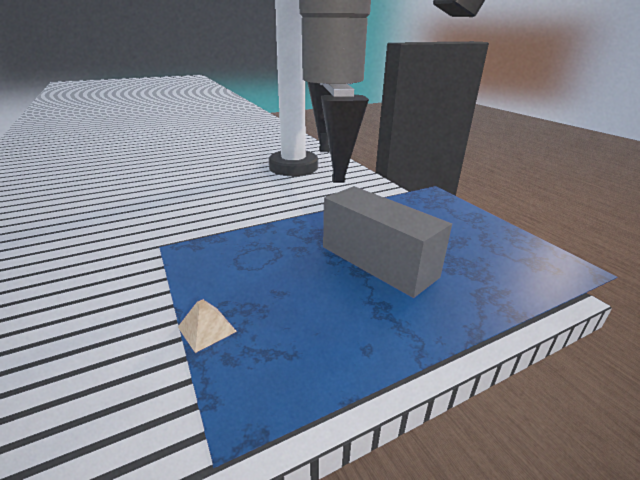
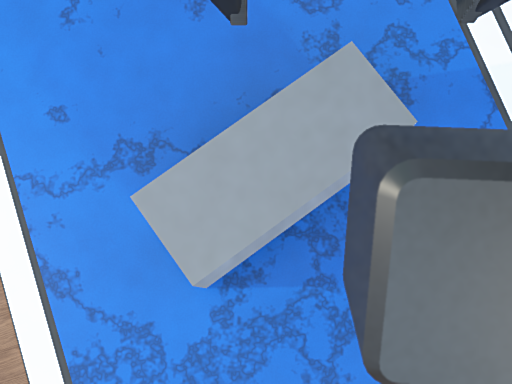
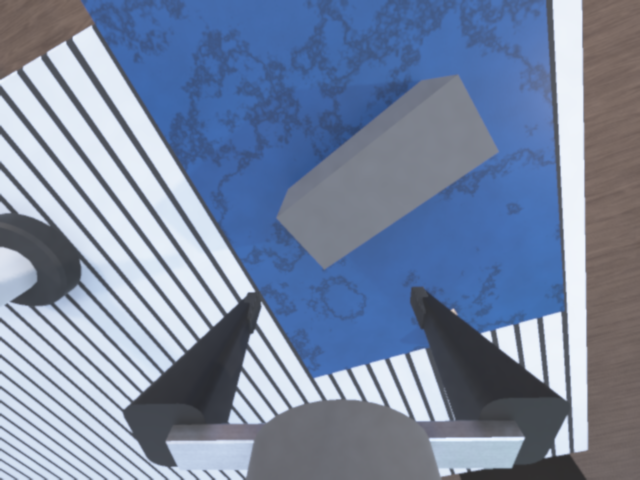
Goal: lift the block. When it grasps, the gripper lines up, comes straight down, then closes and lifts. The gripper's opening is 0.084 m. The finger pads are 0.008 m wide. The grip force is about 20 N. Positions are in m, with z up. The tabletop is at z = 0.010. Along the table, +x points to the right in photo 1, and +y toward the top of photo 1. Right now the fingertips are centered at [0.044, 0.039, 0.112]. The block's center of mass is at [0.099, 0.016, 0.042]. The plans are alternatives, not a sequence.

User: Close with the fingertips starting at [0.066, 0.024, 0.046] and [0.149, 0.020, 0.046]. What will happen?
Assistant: A finger hits the block on the way in.

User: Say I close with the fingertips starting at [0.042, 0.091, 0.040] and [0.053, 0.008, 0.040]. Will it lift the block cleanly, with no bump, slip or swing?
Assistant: No.

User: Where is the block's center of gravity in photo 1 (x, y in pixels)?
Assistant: [380, 236]
